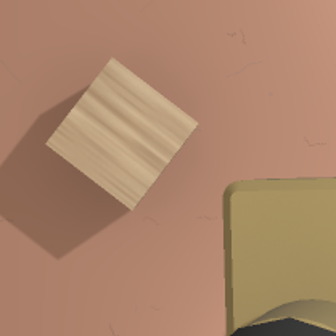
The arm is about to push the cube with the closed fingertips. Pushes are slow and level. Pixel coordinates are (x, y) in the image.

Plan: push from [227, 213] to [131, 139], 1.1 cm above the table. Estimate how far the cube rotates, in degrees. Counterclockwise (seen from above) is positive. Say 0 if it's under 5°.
0
